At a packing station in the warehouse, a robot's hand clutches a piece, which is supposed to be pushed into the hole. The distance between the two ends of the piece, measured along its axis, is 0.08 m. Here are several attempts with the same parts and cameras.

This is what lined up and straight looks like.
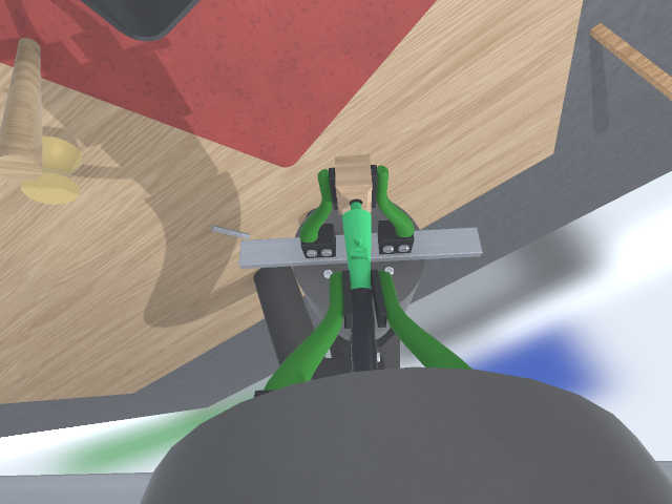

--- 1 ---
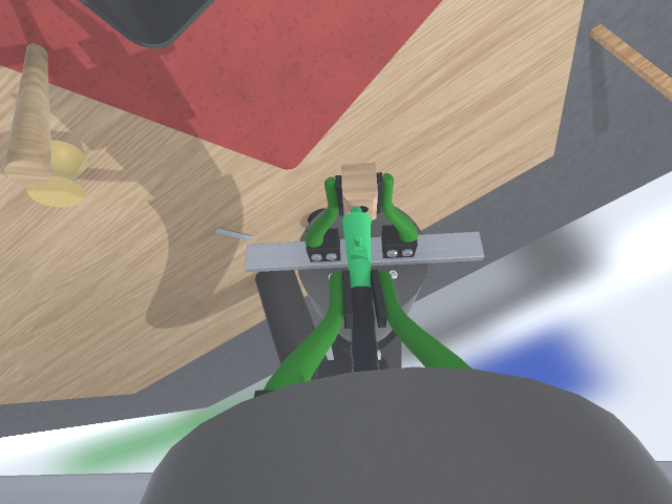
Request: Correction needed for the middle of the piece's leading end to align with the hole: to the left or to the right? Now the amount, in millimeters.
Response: 2 mm right
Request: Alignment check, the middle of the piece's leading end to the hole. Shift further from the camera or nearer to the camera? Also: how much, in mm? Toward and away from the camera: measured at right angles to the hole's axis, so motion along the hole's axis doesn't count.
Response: 1 mm further
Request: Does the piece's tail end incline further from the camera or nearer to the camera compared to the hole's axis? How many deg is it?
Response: 6° nearer
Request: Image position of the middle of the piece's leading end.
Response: x=355, y=209
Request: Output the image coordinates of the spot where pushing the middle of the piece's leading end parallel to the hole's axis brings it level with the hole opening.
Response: x=355, y=208
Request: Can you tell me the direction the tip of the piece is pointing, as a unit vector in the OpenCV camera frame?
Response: [-0.02, -0.85, 0.53]

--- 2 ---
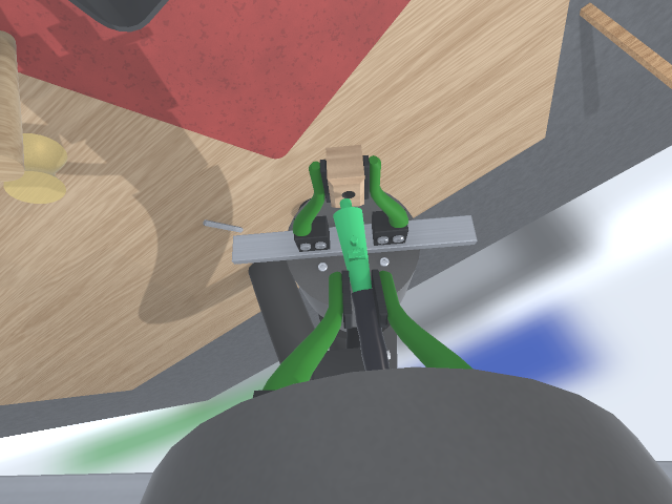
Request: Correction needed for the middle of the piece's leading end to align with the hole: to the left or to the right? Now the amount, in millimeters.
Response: 1 mm right
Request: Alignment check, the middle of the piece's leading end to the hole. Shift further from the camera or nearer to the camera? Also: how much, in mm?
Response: 0 mm
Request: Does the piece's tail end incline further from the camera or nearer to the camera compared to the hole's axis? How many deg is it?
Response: 6° further
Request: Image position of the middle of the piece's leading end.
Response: x=345, y=200
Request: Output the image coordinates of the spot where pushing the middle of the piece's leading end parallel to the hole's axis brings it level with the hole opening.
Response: x=344, y=194
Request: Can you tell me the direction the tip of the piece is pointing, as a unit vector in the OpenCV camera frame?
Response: [-0.16, -0.93, 0.32]

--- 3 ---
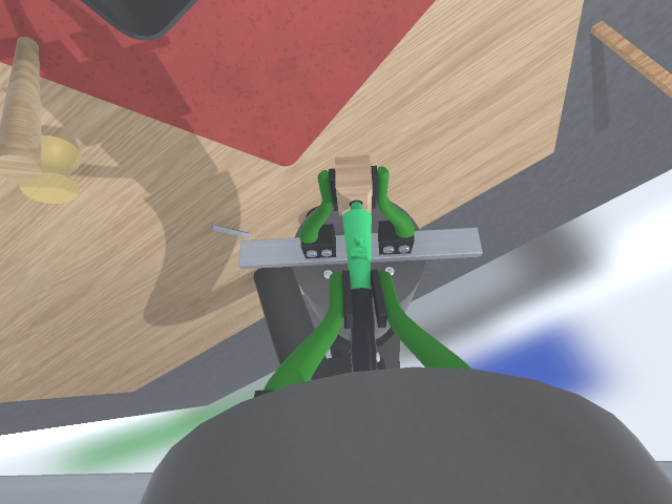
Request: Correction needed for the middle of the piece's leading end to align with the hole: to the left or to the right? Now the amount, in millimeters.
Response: 0 mm
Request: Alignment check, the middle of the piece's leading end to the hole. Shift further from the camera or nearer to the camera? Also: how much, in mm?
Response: 0 mm
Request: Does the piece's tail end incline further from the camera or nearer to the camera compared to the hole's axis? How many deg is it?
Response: 0°
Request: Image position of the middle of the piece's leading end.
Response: x=356, y=204
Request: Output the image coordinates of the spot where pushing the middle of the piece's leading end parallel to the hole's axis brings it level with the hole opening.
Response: x=356, y=204
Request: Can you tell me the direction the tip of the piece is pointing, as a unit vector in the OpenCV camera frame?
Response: [-0.02, -0.90, 0.43]

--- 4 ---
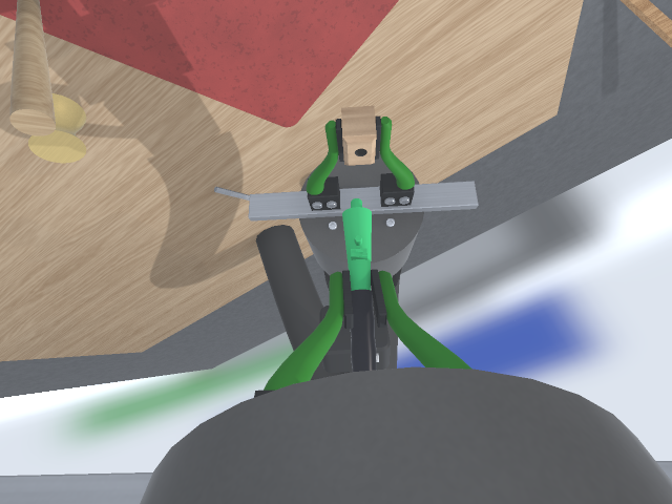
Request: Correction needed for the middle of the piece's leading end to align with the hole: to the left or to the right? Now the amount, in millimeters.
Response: 3 mm right
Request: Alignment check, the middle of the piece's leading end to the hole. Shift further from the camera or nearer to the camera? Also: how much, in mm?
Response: 4 mm further
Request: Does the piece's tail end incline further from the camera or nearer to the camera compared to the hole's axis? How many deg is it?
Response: 0°
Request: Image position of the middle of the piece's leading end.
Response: x=356, y=200
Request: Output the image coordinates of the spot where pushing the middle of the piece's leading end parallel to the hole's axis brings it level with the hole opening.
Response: x=353, y=146
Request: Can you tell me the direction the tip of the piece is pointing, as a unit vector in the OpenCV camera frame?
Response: [-0.02, -0.94, 0.35]

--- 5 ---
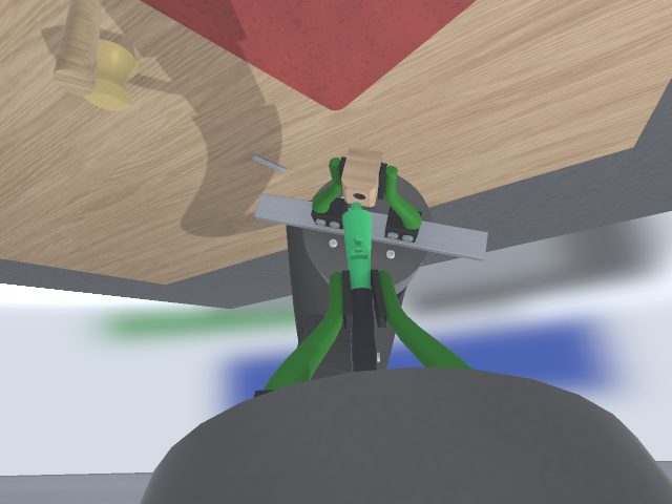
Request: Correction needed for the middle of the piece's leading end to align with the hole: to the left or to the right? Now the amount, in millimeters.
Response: 1 mm right
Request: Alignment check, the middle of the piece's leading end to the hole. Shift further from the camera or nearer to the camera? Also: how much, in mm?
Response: 4 mm further
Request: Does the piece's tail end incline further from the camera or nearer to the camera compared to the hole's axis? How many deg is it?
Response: 11° nearer
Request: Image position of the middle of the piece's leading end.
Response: x=356, y=204
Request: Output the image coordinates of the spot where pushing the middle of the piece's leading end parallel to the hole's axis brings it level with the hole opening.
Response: x=359, y=191
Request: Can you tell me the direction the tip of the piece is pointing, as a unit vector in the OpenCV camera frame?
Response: [-0.02, -0.90, 0.44]

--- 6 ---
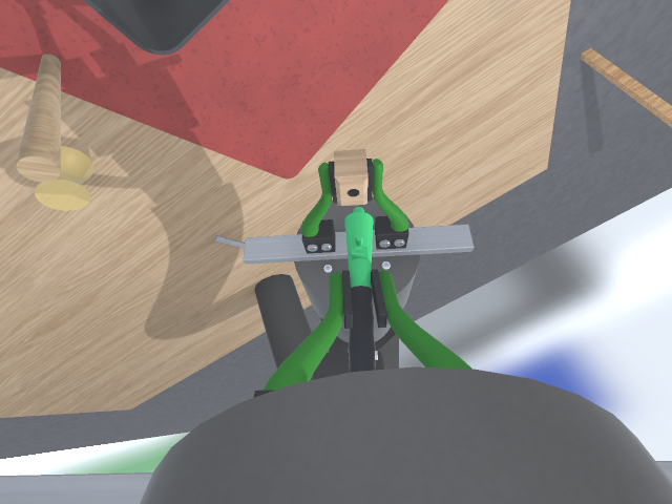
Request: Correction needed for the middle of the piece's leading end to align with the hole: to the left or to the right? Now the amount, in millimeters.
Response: 2 mm left
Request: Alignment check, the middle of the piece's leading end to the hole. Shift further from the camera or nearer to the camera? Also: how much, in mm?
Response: 4 mm further
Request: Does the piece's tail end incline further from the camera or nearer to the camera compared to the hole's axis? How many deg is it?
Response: 3° nearer
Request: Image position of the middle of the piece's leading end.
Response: x=358, y=209
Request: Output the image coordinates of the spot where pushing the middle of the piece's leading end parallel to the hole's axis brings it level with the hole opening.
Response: x=357, y=186
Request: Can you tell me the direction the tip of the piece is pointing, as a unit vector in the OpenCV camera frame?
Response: [0.02, -0.85, 0.53]

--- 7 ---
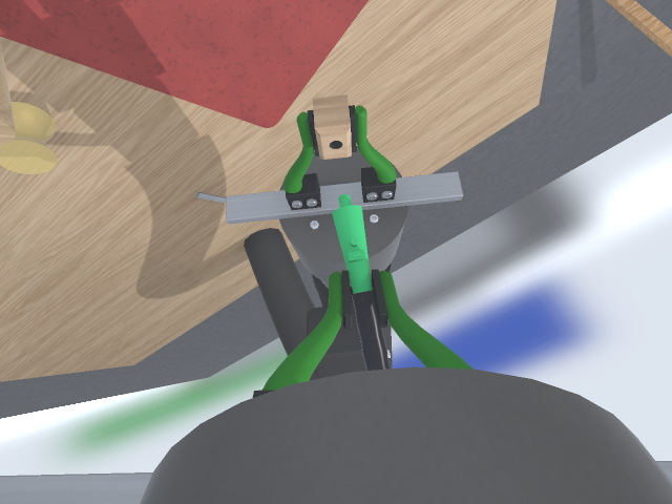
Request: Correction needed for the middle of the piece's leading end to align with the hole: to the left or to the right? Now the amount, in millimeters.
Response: 1 mm left
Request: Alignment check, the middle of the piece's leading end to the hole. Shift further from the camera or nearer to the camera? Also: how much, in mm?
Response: 2 mm further
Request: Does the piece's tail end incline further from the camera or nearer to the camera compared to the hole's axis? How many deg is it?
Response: 10° further
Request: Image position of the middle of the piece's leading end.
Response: x=344, y=196
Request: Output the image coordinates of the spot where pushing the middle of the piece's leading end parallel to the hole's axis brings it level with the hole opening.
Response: x=338, y=142
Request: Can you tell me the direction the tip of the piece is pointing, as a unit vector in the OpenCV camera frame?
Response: [-0.18, -0.97, 0.18]
